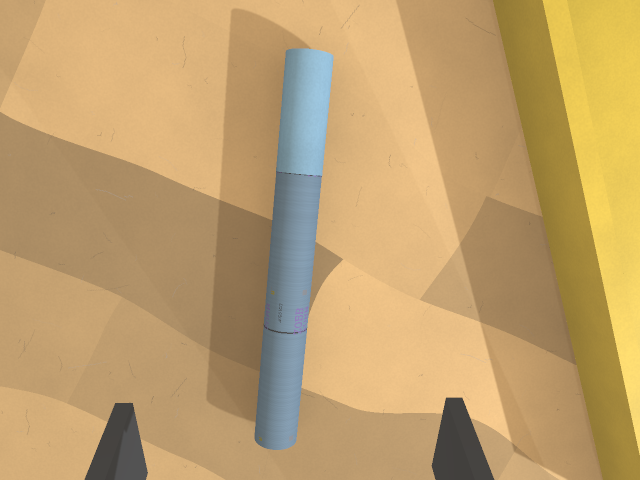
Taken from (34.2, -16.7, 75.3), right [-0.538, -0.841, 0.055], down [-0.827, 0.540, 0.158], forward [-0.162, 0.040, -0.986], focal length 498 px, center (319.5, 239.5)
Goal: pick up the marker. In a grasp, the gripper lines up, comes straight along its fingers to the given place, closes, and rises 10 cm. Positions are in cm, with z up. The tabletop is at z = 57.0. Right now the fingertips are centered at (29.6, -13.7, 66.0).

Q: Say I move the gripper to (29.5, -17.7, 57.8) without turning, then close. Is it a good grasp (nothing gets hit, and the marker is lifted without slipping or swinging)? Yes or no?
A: No

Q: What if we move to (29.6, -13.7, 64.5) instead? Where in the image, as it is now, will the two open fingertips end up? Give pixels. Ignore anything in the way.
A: (161, 400) and (419, 396)

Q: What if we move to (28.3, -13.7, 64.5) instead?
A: (195, 446) and (448, 440)

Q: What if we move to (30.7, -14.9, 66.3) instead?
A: (156, 368) and (468, 364)

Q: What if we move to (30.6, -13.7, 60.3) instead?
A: (178, 313) and (371, 312)
